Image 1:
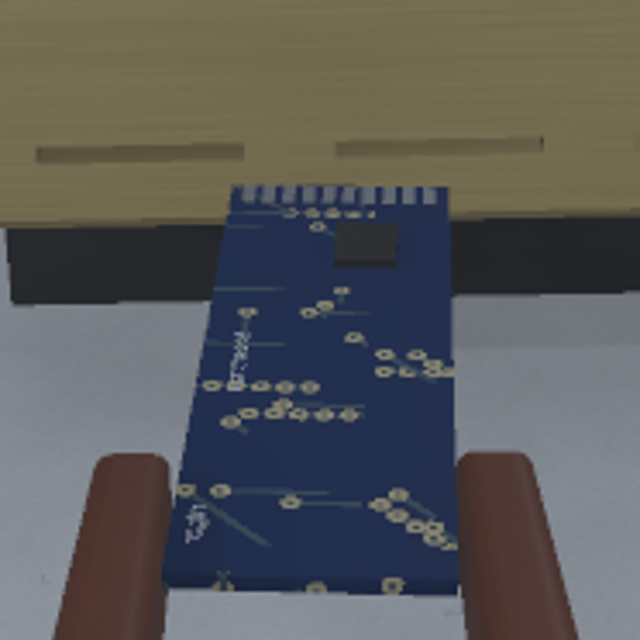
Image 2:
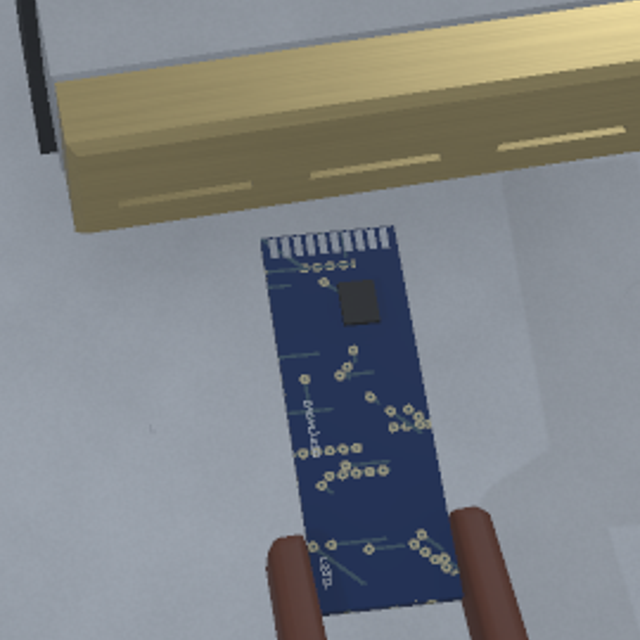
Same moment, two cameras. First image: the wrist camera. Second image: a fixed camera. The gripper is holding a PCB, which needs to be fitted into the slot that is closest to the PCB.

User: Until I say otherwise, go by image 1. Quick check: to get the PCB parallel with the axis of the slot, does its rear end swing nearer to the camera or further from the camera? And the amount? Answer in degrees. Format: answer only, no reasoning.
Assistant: Nearer, 1°
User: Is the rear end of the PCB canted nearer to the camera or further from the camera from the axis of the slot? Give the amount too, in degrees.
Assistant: Further, 1°
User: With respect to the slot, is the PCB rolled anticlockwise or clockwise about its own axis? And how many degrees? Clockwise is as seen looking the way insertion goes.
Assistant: Clockwise, 1°
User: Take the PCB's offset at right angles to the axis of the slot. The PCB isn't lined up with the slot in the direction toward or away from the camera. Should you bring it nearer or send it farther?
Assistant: Farther
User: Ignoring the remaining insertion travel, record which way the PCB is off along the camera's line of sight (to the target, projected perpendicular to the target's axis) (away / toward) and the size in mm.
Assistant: Toward, 1.4 mm
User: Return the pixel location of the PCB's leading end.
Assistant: (340,191)
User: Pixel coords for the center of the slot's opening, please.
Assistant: (439,147)
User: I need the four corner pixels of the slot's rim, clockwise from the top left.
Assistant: (334,141), (544,136), (543,153), (335,158)
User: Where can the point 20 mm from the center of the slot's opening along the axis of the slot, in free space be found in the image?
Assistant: (451,230)
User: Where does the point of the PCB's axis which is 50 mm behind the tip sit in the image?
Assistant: (317,476)
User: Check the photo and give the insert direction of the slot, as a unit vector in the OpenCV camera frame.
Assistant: [0.01, -0.40, 0.92]
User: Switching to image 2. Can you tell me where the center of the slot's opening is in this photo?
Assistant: (375,166)
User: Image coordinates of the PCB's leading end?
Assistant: (327,233)
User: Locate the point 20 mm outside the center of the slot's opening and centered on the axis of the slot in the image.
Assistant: (402,269)
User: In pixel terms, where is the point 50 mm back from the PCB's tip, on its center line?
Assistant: (376,520)
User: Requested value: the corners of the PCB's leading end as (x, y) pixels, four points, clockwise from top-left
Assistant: (260,237), (393,224), (392,229), (259,242)
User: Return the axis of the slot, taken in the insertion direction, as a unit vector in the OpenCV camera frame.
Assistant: [-0.18, -0.89, 0.41]
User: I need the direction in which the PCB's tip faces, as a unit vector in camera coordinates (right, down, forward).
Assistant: [-0.13, -0.91, 0.39]
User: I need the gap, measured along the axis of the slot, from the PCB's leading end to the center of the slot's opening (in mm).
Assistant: 11.6 mm
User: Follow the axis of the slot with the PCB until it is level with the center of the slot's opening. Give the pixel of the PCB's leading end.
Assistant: (312,173)
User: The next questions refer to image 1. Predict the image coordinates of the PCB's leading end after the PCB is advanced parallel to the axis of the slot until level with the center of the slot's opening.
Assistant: (338,145)
